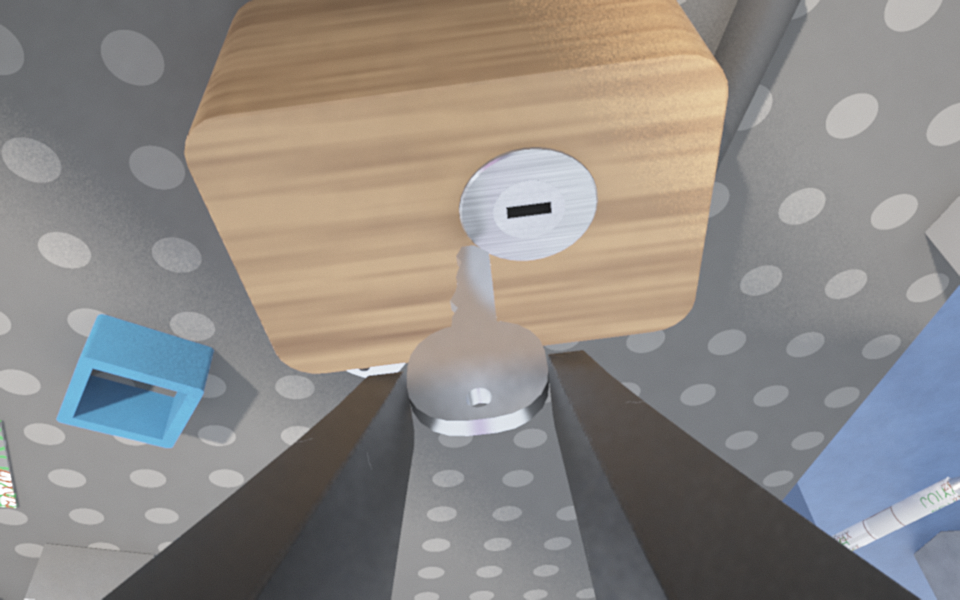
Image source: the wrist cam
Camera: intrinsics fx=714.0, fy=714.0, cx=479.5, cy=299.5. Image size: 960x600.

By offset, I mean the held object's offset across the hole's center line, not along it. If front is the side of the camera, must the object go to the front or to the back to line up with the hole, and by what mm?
To the front, 6.6 mm.

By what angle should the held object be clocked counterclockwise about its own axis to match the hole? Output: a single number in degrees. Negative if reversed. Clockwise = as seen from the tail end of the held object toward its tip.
0

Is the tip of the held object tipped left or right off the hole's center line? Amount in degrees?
0°

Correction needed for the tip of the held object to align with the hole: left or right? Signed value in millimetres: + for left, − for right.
-13.0

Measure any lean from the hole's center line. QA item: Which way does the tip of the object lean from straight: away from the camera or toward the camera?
The tip leans 8° away from the camera.

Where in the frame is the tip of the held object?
(468, 250)

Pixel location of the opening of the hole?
(529, 210)

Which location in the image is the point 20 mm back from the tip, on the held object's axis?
(473, 313)

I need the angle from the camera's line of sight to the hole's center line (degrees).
39

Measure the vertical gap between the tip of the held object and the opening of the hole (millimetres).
1.6

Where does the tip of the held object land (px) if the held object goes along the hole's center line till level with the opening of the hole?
(467, 245)

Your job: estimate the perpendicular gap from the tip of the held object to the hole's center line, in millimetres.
14.6
